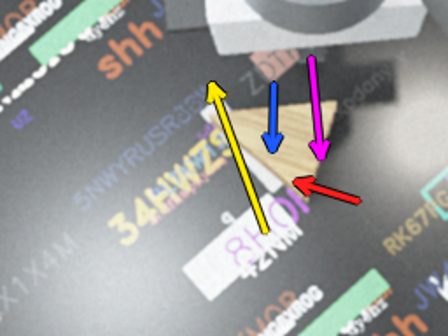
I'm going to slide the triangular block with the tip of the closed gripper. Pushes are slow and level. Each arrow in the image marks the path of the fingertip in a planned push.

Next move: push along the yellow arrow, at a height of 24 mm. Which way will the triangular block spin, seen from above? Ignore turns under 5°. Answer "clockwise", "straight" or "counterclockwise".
clockwise
